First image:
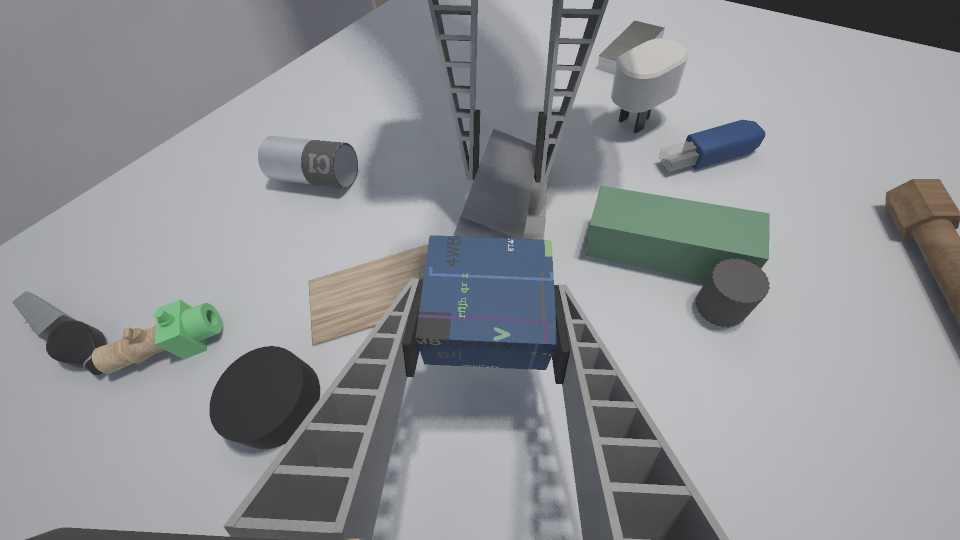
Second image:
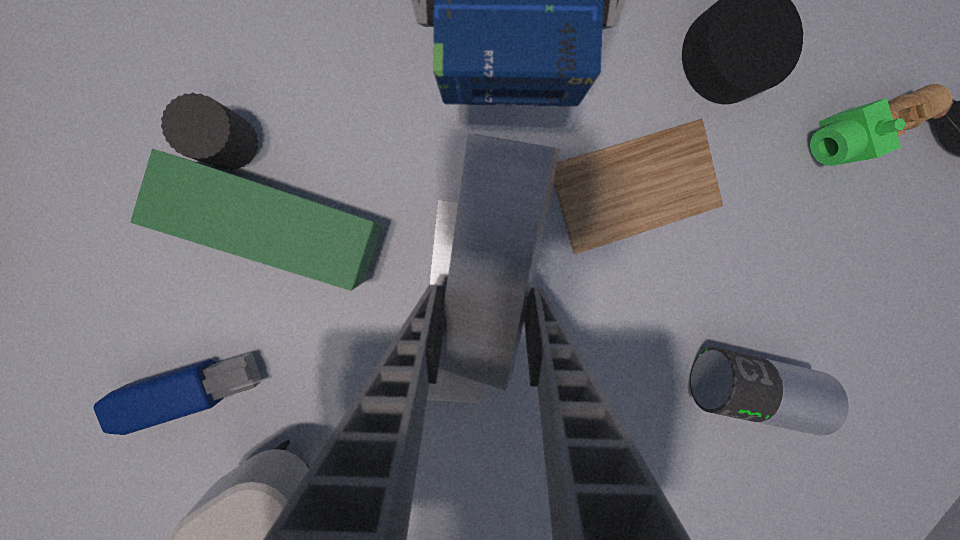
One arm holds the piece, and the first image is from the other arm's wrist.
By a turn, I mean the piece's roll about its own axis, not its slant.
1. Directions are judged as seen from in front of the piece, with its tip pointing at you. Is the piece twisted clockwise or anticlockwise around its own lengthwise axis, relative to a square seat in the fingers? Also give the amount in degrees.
Clockwise, 18 deg
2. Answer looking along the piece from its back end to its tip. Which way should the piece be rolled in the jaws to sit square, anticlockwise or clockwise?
Clockwise
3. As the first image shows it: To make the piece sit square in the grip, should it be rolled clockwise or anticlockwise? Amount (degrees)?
Anticlockwise, 18 deg
